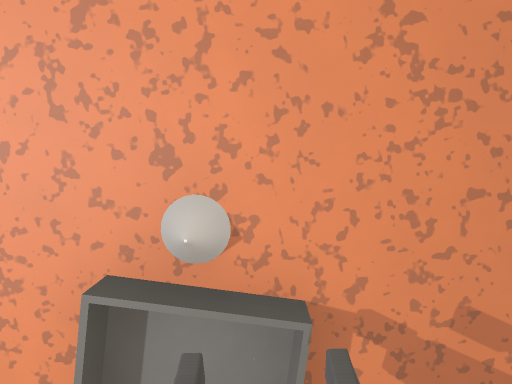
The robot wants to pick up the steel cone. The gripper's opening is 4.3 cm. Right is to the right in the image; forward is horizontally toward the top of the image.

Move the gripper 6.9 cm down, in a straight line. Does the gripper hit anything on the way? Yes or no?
Yes

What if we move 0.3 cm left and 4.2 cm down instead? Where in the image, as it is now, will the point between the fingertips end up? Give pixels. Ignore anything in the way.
[256, 313]

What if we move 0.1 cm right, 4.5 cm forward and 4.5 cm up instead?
[273, 286]

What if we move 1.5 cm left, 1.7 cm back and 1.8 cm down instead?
[227, 379]

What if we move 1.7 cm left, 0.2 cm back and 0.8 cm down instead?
[220, 356]

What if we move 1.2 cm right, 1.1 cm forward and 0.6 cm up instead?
[301, 343]

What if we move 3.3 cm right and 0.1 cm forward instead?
[357, 361]
